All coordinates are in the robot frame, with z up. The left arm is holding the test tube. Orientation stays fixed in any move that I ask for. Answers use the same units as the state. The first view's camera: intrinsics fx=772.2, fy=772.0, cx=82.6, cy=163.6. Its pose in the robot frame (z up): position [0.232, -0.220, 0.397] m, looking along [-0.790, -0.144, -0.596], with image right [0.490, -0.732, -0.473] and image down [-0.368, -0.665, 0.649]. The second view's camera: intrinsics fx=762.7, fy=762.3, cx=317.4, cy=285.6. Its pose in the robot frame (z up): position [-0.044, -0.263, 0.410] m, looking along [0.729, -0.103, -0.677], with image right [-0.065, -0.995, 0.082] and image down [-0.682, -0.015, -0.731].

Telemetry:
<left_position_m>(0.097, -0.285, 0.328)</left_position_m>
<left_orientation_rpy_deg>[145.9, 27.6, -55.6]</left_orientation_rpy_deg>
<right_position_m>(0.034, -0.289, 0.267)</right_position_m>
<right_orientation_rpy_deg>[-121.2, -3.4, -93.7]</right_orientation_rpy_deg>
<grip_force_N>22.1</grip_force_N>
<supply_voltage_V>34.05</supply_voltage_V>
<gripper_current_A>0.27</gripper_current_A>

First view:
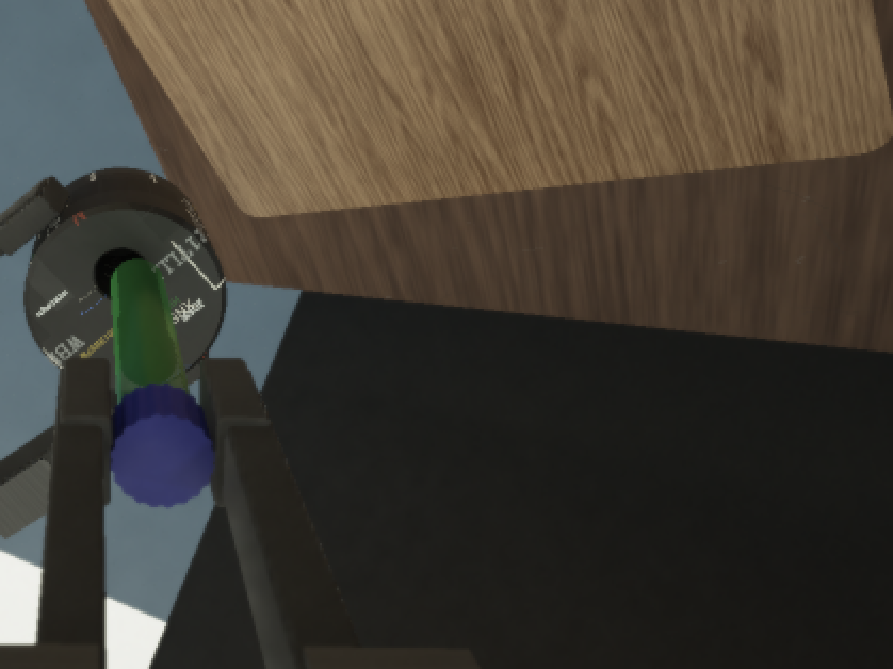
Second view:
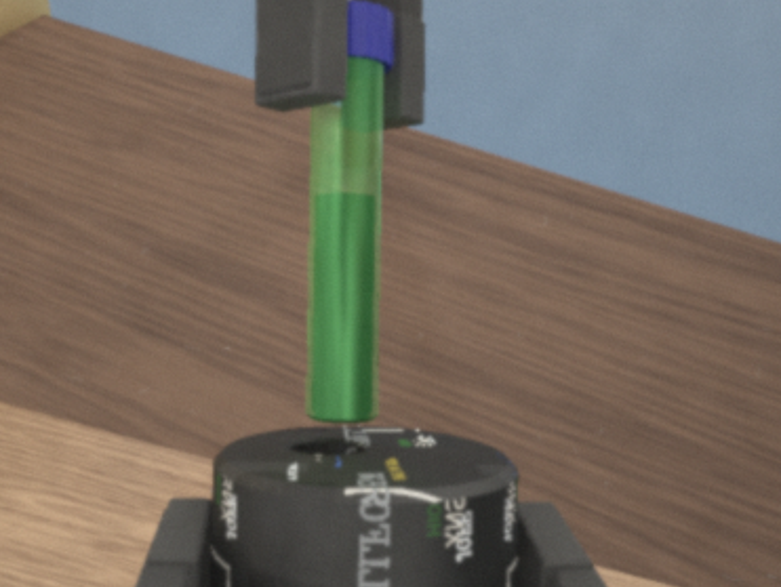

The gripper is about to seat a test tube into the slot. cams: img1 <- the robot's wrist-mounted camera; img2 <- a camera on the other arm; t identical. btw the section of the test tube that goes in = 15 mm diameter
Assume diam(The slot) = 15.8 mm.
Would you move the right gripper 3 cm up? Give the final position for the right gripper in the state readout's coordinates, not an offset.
(0.034, -0.289, 0.297)
